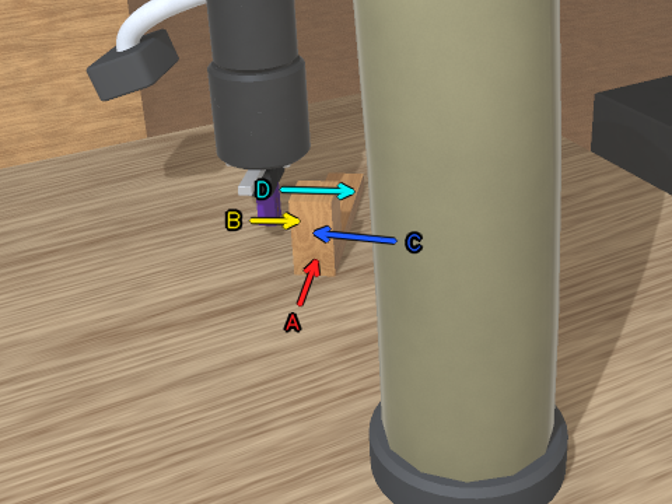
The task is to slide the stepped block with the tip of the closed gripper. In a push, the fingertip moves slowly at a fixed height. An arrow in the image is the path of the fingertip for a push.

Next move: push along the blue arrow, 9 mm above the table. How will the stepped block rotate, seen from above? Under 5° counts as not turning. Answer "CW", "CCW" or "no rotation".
CW
